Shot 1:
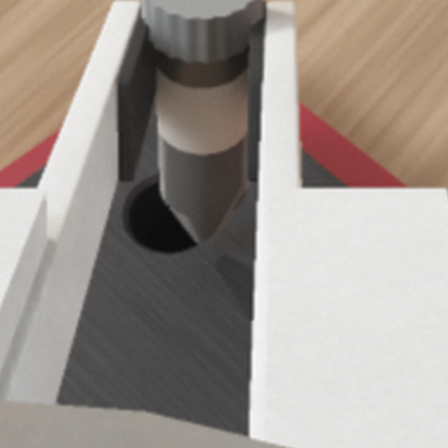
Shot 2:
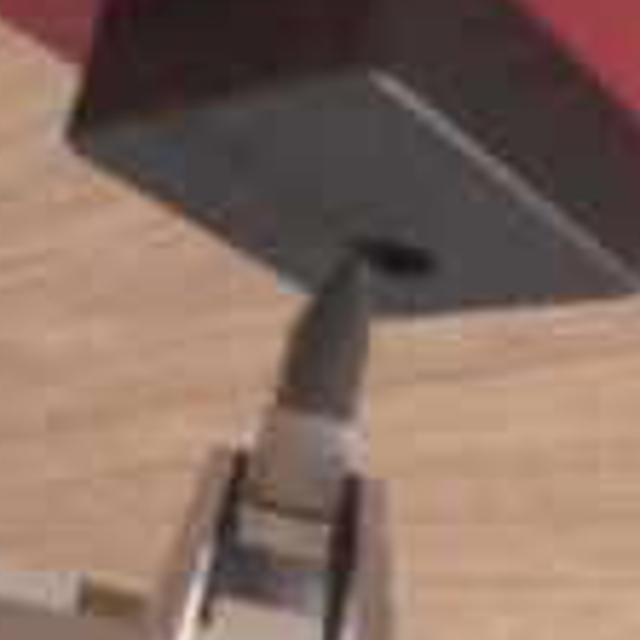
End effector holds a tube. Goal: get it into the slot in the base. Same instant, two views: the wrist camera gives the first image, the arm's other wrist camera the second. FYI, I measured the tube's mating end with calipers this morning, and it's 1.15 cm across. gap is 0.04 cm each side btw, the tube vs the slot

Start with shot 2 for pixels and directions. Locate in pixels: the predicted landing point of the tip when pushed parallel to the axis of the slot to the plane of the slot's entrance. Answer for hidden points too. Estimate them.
(355, 236)

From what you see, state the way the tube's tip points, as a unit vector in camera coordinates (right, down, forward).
[0.22, -0.94, 0.26]

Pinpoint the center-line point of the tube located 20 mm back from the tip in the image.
(315, 405)

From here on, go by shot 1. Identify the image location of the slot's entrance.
(171, 211)

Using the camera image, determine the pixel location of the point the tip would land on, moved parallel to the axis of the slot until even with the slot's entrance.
(205, 247)

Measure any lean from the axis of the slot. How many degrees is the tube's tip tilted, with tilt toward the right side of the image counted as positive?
-1.9°

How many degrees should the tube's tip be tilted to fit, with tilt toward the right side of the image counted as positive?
1.9°

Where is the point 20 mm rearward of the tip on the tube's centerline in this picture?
(203, 132)

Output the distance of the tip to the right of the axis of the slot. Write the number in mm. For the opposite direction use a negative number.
4

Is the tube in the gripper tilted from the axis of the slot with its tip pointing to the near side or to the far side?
Near side

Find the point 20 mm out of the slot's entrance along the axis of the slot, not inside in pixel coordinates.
(164, 118)

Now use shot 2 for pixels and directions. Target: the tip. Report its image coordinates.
(351, 254)

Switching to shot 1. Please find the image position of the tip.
(205, 236)

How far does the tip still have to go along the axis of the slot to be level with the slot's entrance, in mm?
3 mm

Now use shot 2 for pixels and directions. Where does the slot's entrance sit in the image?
(387, 261)

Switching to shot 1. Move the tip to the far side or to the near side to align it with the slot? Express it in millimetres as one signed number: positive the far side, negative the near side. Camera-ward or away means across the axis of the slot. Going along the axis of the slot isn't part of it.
6

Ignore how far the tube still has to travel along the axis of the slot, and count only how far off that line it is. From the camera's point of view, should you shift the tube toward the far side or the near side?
The far side

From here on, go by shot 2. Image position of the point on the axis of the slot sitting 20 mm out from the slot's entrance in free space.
(358, 404)

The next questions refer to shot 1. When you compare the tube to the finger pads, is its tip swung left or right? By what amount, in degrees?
1.3 degrees left
